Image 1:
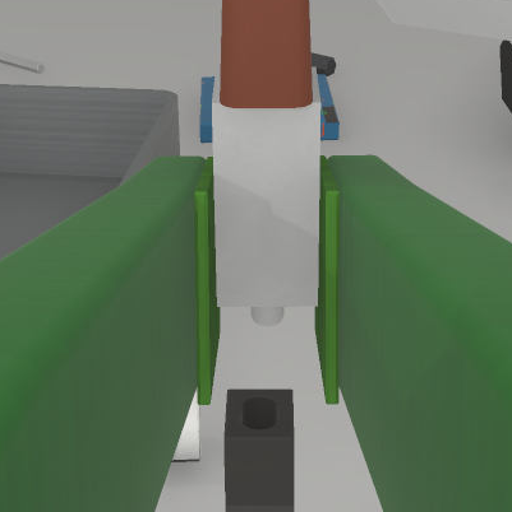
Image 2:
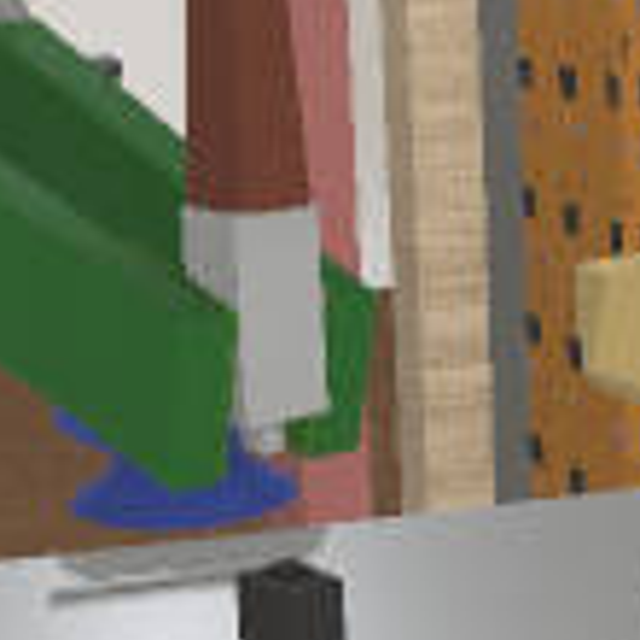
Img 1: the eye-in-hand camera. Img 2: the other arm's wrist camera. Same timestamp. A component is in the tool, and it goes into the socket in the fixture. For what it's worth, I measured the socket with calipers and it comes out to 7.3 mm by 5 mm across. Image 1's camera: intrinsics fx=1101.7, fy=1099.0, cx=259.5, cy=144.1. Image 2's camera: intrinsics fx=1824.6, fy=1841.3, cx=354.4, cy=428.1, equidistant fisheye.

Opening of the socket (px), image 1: (259, 412)
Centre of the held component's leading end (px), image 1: (267, 314)
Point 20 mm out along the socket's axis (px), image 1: (258, 282)
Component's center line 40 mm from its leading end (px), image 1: (265, 9)
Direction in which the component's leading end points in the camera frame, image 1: [0.01, 0.92, 0.38]
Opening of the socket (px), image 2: (288, 574)
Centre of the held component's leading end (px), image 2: (263, 448)
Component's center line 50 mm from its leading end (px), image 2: (239, 50)
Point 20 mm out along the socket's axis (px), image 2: (278, 424)
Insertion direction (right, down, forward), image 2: [0.05, 0.96, 0.26]
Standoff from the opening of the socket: 16.6 mm
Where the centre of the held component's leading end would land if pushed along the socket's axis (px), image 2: (271, 572)
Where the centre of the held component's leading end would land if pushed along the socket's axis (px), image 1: (268, 422)
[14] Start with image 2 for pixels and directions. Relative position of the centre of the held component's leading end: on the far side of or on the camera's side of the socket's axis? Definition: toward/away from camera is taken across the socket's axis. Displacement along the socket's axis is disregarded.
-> Far side
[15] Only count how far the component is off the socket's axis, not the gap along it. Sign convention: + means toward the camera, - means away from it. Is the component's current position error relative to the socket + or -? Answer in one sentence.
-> The error is -.
